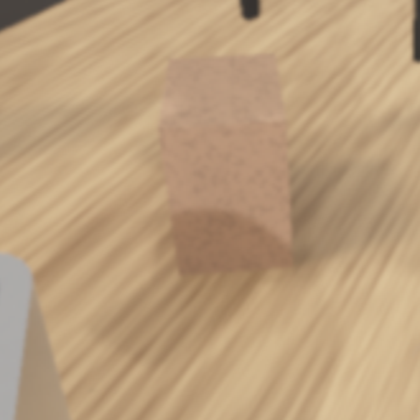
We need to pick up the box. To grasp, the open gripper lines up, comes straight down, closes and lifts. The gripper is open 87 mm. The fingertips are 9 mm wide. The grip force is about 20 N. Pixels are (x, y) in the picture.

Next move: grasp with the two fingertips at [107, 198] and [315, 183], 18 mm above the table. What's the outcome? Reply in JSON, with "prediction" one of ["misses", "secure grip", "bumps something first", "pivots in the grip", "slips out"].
{"prediction": "secure grip"}
